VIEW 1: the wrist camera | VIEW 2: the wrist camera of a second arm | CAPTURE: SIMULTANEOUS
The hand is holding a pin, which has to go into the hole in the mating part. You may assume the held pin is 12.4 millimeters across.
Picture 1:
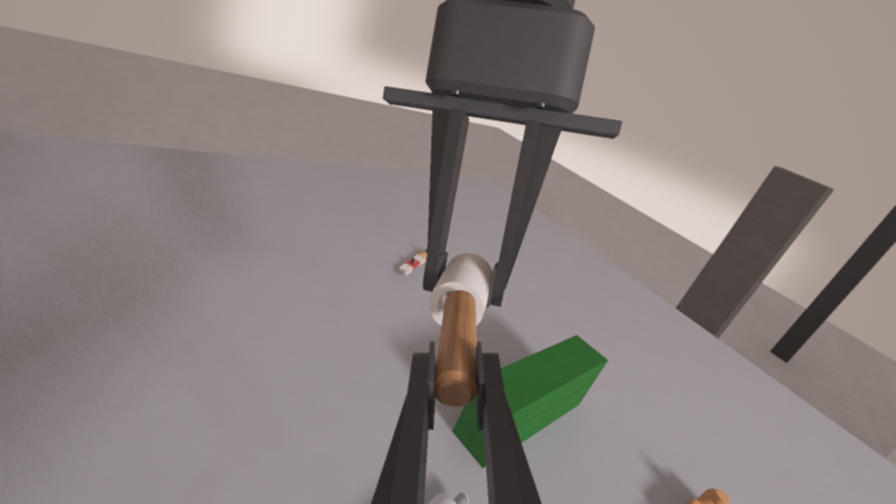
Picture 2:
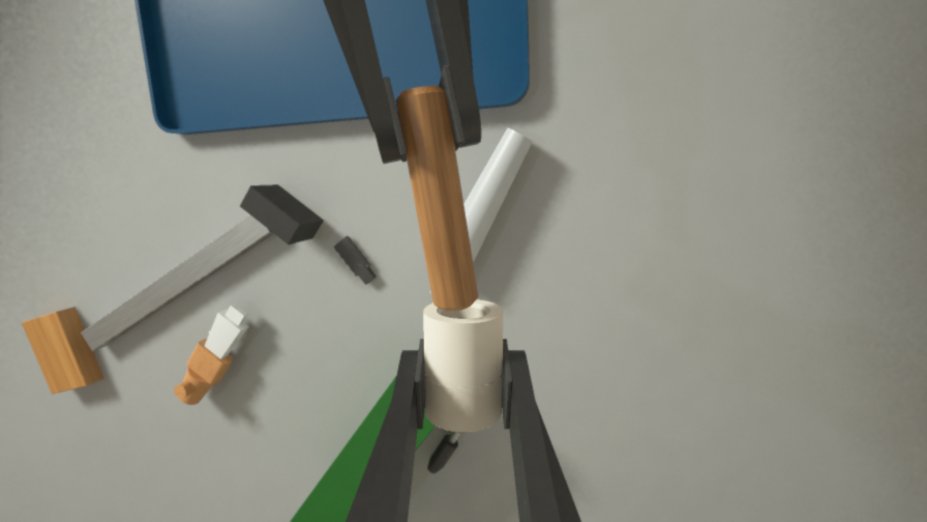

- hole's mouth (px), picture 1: (455, 307)
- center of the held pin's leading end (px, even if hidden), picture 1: (460, 302)
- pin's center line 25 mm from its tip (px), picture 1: (458, 335)
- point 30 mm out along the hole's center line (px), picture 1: (438, 349)
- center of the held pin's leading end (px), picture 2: (456, 304)
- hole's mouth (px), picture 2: (463, 310)
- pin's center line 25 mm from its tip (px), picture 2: (441, 214)
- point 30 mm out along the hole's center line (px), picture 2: (463, 203)
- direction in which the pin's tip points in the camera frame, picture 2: [0.16, 0.95, 0.26]
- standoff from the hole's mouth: 3 mm
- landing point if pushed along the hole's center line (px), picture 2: (456, 315)
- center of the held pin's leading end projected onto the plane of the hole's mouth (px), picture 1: (461, 299)
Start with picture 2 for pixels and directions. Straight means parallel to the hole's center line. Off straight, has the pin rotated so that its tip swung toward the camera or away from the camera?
Away from the camera
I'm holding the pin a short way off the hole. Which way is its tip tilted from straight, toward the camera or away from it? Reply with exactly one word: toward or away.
away
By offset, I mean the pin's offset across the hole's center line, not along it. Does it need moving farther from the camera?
Yes.
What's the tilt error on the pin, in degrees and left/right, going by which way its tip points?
9.0° right
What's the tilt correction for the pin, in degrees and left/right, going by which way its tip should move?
9.0° left
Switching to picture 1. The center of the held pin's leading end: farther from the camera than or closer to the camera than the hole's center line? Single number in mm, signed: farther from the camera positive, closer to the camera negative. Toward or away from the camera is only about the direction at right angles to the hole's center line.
-5
